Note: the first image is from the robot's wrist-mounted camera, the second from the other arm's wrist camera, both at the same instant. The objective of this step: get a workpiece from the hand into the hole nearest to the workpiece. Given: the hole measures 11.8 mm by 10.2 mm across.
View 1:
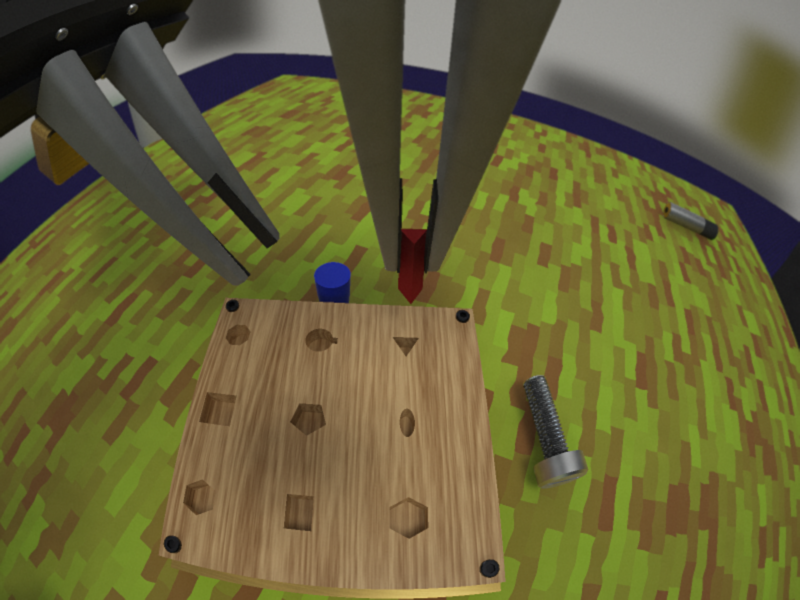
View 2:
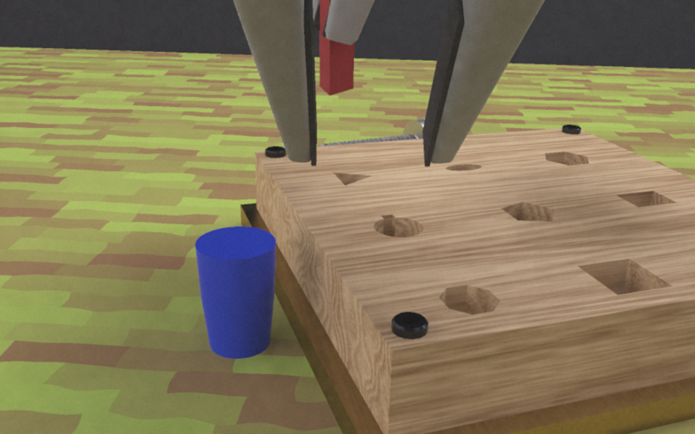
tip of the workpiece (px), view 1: (410, 294)
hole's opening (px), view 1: (405, 343)
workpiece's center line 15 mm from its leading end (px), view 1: (412, 264)
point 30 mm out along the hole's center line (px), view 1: (412, 297)
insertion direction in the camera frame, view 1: [-0.07, 0.66, 0.75]
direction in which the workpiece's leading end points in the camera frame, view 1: [-0.02, 0.68, 0.73]
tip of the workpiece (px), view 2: (334, 90)
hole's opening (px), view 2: (350, 177)
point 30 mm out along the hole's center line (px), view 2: (352, 73)
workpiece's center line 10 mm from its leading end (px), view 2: (334, 53)
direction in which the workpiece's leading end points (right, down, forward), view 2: [-0.01, 0.90, 0.44]
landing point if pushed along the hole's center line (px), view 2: (333, 179)
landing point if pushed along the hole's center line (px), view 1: (404, 333)

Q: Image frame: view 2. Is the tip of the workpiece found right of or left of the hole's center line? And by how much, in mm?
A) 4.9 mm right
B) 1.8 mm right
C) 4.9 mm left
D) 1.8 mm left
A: C

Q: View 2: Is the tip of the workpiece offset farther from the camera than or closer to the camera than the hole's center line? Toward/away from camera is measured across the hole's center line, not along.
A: closer

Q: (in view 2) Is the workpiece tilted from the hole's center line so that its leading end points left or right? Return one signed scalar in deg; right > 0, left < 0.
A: 0.4

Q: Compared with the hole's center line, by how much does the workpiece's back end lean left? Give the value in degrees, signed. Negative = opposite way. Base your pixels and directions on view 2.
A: 0.4

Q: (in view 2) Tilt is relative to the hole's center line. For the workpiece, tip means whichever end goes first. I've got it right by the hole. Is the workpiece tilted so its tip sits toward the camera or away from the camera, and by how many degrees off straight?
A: Tip away from the camera, 3.6°

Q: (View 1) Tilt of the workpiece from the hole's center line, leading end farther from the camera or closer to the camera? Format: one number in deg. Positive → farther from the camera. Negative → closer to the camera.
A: -1.0
